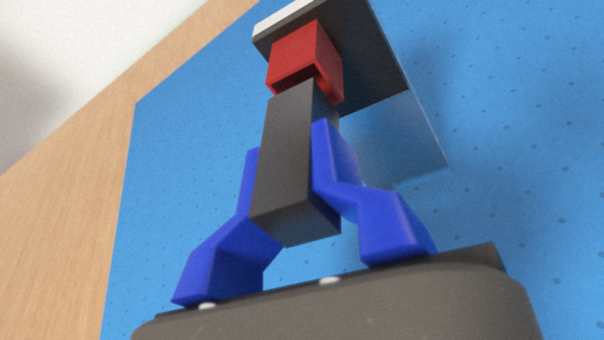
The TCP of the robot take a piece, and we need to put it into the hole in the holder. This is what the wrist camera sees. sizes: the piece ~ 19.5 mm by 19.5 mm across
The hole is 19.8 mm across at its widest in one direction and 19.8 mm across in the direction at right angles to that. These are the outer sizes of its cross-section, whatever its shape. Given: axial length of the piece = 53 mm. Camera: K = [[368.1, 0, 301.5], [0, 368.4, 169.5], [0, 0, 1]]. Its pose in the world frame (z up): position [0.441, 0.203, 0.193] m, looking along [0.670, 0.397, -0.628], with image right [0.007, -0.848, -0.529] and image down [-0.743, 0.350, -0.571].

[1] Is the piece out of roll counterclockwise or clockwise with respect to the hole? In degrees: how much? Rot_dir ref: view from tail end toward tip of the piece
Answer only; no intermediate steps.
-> 0°
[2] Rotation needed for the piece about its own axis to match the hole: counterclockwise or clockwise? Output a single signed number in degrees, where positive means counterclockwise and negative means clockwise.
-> 0
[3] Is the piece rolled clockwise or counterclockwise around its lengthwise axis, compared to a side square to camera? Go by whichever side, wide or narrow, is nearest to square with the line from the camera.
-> counterclockwise
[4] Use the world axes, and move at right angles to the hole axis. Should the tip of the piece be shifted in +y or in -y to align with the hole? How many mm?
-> +y, 0.1 mm
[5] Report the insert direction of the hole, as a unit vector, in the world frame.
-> [1.00, -0.05, 0.00]
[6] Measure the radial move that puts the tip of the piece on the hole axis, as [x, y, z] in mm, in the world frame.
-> [0.0, 0.1, 0.0]
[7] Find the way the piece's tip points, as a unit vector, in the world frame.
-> [1.00, -0.05, 0.00]
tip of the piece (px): (304, 106)
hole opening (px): (304, 92)
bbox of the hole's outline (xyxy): [270, 62, 338, 118]
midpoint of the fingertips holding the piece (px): (302, 154)
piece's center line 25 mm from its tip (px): (300, 154)
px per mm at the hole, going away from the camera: 2.0
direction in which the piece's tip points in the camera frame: [0.05, -0.76, 0.65]
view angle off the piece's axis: 40°
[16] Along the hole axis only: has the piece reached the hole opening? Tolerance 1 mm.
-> no
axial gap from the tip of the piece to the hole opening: 8.7 mm
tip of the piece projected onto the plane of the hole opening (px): (305, 92)
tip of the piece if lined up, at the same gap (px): (304, 106)
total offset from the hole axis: 0.1 mm
